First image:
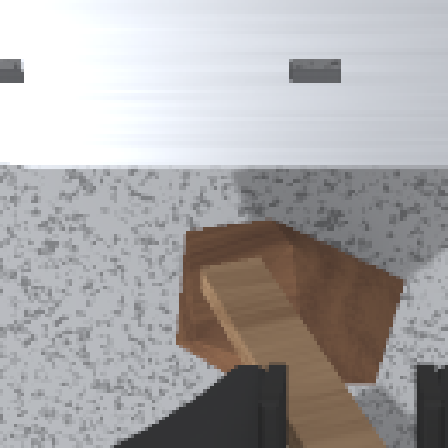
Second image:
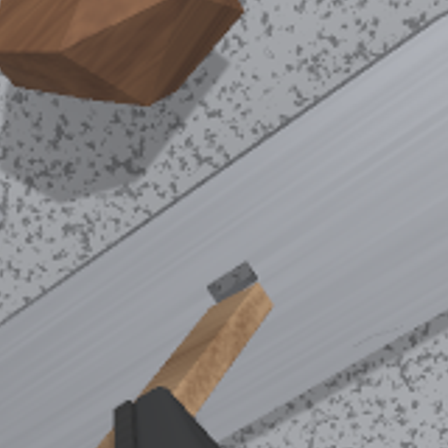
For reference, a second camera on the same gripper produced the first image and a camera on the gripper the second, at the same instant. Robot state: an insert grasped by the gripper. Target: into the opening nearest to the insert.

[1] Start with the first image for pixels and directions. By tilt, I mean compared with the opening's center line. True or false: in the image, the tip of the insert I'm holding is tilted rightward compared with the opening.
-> False

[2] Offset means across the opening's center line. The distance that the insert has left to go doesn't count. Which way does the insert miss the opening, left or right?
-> left

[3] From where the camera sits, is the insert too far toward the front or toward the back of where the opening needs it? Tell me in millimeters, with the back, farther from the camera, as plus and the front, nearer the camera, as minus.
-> +10 mm
